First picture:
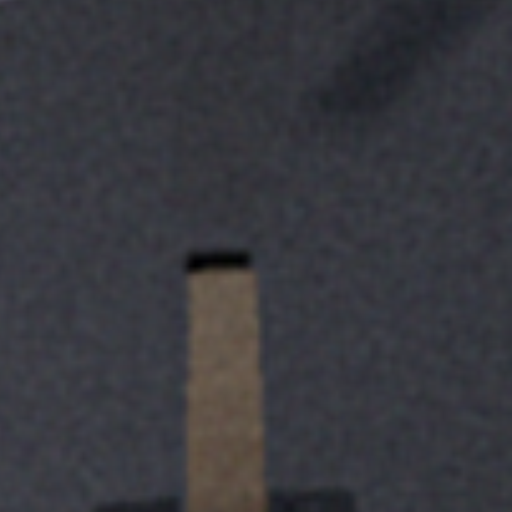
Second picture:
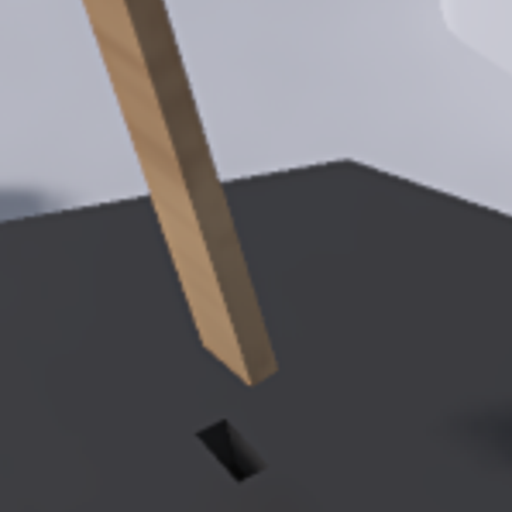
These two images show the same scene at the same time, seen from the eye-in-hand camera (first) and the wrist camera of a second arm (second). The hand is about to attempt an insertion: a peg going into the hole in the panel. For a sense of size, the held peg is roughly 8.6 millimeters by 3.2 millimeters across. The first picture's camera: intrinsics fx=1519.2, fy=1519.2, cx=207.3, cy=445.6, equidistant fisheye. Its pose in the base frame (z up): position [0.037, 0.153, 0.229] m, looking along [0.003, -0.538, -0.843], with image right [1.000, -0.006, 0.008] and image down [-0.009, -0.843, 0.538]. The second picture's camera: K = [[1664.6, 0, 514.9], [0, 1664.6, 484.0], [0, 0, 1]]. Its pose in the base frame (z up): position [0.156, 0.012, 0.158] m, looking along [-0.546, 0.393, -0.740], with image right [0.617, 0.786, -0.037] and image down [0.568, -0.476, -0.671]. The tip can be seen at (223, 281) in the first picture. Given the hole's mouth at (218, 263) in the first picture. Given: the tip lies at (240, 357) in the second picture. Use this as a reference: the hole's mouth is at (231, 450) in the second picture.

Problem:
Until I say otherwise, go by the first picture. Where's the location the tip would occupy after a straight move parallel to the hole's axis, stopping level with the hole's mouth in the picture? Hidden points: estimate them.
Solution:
(222, 244)
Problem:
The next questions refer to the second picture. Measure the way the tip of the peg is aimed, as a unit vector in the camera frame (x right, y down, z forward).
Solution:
[0.10, 0.64, 0.76]
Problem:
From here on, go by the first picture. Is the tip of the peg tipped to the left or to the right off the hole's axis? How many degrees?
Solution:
0.6° right
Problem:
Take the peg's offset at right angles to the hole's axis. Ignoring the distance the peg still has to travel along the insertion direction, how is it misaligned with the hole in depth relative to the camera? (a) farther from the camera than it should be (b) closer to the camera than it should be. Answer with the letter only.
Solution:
b
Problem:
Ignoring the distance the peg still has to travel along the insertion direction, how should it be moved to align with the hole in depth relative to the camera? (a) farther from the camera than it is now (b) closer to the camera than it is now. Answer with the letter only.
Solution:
a
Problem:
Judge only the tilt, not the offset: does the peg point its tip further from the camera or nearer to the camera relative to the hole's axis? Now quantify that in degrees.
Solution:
4.5° nearer
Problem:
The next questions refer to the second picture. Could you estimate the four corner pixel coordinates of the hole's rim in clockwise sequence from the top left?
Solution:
(194, 433), (225, 417), (269, 466), (238, 483)
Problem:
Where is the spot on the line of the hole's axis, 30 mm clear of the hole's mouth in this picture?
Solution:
(178, 225)
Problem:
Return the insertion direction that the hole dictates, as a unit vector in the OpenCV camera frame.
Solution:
[0.04, 0.67, 0.74]
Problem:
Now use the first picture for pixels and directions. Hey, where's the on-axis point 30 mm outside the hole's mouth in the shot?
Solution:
(221, 366)
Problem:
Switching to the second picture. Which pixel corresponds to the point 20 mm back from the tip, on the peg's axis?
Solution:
(190, 204)
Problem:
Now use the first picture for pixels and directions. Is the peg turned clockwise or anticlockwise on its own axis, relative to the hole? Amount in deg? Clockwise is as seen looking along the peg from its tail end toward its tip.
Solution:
4.4° anticlockwise
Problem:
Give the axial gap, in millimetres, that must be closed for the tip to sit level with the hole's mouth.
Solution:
12.0 mm
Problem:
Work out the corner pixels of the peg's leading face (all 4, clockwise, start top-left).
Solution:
(190, 273), (254, 270), (255, 290), (192, 293)
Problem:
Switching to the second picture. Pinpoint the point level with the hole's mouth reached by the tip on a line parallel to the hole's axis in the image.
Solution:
(258, 440)
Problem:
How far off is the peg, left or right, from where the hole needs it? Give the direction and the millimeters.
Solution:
3.0 mm right
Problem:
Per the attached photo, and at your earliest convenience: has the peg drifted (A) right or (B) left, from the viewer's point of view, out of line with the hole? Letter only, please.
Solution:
A
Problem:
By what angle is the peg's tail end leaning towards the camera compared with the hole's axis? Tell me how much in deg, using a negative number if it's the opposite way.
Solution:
1.3
